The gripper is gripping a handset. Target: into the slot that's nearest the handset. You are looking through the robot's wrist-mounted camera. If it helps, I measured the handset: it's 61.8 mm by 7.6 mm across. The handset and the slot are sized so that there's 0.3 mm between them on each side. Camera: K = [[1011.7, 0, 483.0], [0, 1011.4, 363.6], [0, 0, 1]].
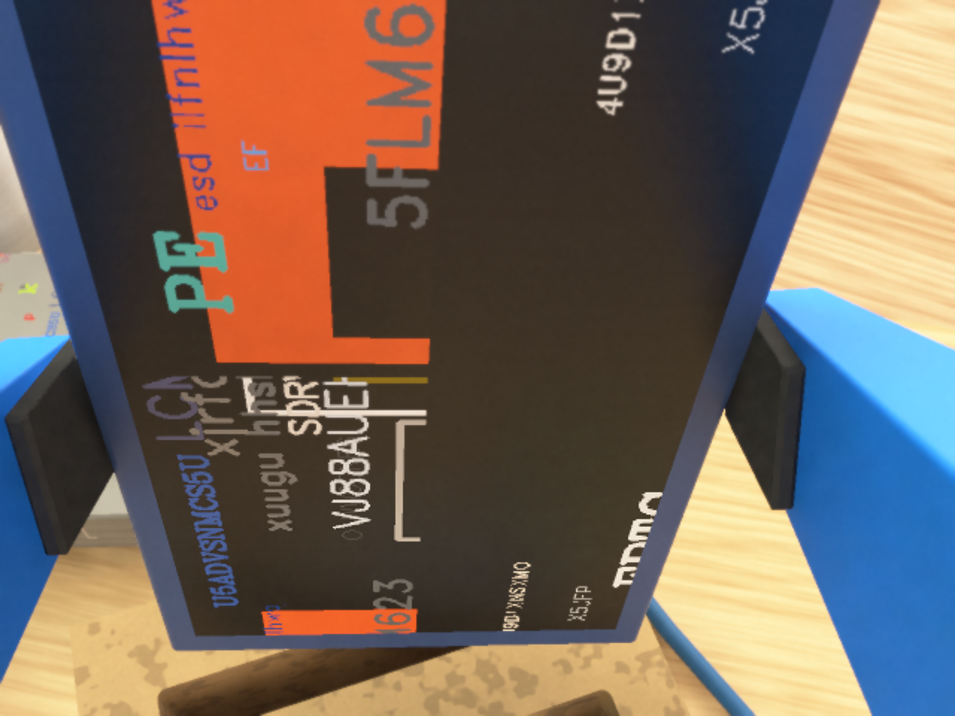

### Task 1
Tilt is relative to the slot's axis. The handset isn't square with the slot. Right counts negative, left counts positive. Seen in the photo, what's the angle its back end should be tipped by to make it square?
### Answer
6°

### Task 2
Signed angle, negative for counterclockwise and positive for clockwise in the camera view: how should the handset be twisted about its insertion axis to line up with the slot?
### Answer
-16°

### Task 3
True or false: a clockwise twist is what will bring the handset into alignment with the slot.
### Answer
False

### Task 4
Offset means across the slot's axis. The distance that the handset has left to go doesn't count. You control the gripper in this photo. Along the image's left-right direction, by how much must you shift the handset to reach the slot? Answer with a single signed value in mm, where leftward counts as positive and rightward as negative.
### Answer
+5.9 mm

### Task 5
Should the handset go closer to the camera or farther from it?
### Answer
Farther

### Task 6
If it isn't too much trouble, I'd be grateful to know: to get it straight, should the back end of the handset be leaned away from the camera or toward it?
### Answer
Toward

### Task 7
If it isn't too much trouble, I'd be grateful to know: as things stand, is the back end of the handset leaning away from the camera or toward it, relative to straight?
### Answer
Away
